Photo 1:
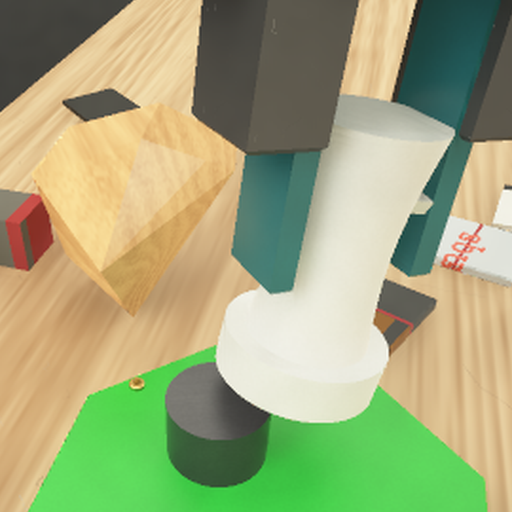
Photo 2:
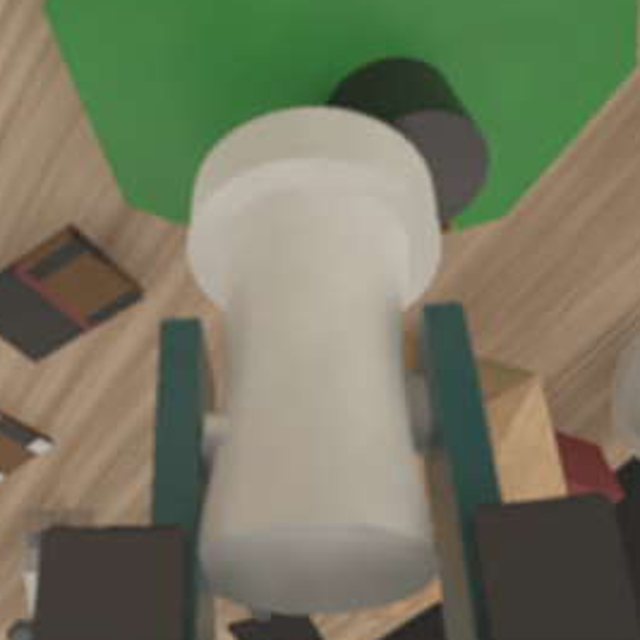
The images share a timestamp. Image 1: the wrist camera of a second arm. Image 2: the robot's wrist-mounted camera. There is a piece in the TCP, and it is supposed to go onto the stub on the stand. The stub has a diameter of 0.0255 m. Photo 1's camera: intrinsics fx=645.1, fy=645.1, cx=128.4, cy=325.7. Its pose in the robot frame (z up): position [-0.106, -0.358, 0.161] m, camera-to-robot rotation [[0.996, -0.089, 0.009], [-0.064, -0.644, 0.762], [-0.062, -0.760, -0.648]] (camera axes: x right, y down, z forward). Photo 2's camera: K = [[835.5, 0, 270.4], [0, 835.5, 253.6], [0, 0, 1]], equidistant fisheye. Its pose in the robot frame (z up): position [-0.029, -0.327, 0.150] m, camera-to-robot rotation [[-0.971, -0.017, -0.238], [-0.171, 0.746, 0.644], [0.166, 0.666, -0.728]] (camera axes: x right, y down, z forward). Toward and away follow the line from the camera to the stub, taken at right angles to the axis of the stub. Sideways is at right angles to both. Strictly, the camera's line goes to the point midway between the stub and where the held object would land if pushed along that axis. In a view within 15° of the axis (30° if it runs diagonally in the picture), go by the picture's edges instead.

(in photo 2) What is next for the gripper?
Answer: Tilt the piece's rear end 12° right, pivoting on its leading end. Move the piece 17.2 mm right and 7.0 mm away from the camera. Then guide it straight on.
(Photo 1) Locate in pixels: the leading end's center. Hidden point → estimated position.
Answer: (292, 369)
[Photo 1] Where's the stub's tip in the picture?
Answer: (218, 398)
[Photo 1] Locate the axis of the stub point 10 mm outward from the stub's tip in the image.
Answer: (219, 368)
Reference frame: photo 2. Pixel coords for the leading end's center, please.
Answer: (313, 203)
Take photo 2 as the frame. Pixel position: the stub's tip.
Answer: (418, 176)
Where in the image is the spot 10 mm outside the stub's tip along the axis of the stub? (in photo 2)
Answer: (437, 214)
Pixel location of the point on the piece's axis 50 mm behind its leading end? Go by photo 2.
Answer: (315, 492)
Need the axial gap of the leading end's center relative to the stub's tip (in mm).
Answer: 4.4 mm
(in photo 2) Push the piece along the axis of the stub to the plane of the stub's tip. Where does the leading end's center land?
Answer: (308, 186)
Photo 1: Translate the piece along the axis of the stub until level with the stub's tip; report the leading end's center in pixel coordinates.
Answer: (290, 382)
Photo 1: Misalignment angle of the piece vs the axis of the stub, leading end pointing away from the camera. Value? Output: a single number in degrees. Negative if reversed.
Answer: -8
